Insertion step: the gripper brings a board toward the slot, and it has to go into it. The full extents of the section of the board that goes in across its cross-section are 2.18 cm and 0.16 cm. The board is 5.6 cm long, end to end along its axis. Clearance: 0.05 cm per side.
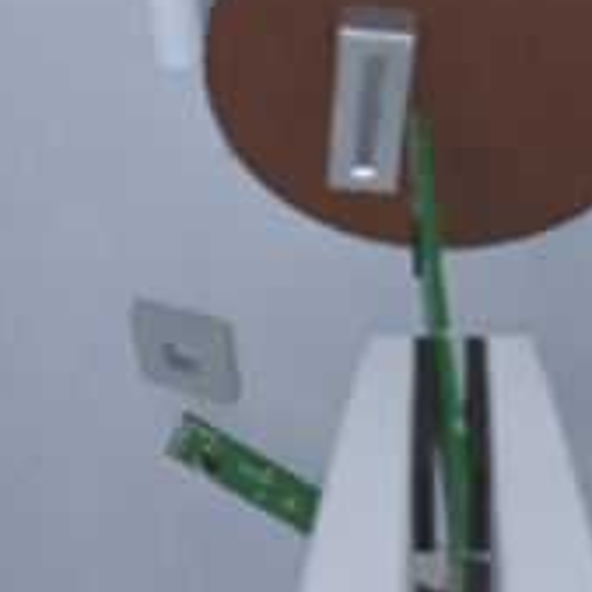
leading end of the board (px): (417, 165)
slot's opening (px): (368, 117)
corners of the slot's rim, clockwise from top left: (365, 56), (384, 58), (371, 173), (354, 171)
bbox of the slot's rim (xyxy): [354, 56, 384, 173]
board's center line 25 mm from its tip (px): (433, 305)
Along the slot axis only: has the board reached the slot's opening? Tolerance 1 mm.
no
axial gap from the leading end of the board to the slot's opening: 8 mm
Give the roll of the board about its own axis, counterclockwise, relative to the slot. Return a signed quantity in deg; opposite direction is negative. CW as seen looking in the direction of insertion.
+7
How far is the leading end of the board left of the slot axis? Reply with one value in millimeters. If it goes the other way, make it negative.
-8
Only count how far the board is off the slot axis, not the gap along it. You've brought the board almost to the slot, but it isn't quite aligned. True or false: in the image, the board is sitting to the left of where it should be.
False
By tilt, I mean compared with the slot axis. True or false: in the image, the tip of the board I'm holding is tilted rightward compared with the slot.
False
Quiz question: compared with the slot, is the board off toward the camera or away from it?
Away from it
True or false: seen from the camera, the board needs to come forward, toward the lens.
True
